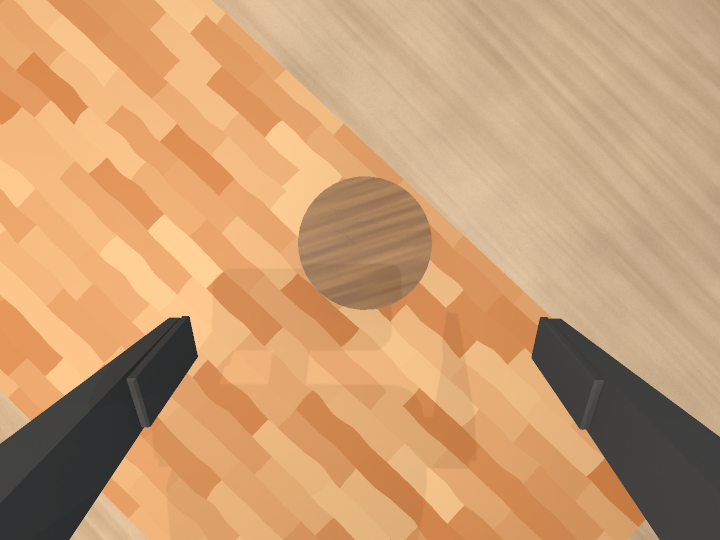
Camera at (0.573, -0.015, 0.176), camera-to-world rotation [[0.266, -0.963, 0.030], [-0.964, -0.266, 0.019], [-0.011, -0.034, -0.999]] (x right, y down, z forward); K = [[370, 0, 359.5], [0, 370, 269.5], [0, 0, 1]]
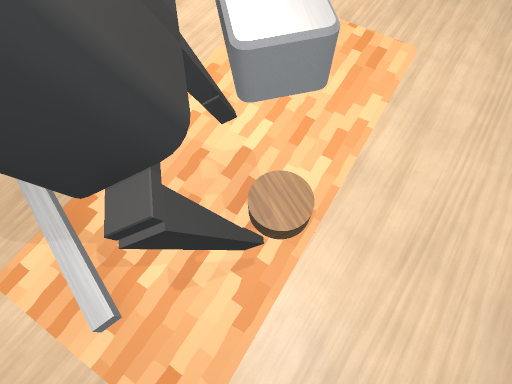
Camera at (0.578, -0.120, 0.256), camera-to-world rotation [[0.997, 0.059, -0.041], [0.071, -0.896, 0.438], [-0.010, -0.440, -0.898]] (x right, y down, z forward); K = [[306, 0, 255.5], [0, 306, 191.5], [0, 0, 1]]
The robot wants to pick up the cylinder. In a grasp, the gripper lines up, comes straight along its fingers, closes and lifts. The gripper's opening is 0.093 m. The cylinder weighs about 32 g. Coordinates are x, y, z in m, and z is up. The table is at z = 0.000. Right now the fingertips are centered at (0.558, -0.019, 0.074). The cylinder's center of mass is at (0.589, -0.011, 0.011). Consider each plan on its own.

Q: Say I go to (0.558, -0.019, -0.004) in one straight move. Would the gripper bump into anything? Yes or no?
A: Yes

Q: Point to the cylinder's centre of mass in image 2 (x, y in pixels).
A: (280, 204)

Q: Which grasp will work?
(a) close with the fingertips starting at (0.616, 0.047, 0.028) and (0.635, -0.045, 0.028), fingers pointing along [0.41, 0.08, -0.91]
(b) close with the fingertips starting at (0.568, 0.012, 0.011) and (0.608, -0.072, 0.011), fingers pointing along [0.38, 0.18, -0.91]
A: (b)

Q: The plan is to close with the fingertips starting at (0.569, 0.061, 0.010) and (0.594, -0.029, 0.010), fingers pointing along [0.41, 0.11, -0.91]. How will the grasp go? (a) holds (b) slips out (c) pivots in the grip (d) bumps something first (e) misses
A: d

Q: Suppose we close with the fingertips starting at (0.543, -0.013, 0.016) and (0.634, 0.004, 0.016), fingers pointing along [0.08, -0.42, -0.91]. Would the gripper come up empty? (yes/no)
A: no

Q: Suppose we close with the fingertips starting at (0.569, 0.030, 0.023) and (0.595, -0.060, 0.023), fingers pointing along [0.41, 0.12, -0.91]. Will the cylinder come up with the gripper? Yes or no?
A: No

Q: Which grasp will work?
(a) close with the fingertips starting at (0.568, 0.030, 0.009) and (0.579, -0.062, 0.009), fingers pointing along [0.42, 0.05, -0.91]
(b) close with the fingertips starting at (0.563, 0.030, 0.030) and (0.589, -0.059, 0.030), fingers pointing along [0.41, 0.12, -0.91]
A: (a)

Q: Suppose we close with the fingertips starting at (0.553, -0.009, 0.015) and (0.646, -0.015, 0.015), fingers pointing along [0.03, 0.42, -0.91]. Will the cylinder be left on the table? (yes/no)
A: no
